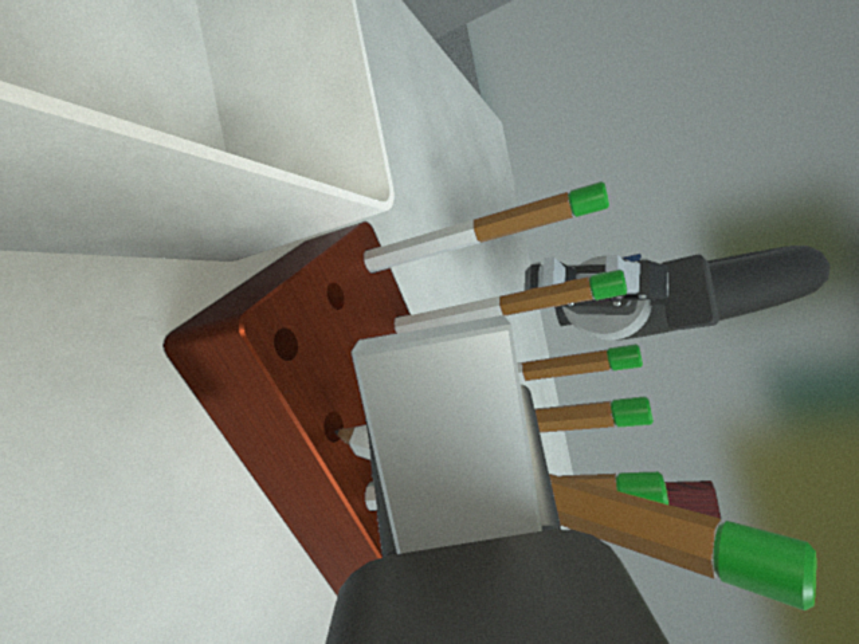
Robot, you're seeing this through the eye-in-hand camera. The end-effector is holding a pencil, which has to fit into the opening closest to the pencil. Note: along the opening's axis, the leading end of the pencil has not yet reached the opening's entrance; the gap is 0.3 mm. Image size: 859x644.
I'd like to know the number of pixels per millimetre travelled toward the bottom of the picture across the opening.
2.9
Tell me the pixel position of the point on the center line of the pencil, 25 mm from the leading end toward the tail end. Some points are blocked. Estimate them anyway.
[382, 445]
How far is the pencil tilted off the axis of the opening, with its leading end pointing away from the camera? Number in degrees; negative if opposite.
17
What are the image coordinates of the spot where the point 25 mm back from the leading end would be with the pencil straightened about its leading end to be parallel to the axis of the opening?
[397, 425]
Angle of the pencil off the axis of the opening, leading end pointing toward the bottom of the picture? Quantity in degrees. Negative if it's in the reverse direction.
-13
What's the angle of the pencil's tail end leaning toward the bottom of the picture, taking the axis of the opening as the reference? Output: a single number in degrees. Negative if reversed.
13
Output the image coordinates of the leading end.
[335, 431]
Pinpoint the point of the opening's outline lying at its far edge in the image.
[343, 425]
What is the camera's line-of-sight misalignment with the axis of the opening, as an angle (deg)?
52
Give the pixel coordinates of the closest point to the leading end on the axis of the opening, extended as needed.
[334, 426]
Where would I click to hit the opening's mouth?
[333, 426]
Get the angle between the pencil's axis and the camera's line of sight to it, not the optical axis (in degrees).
37
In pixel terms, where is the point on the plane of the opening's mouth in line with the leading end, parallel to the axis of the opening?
[335, 431]
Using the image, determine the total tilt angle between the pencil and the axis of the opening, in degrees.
21
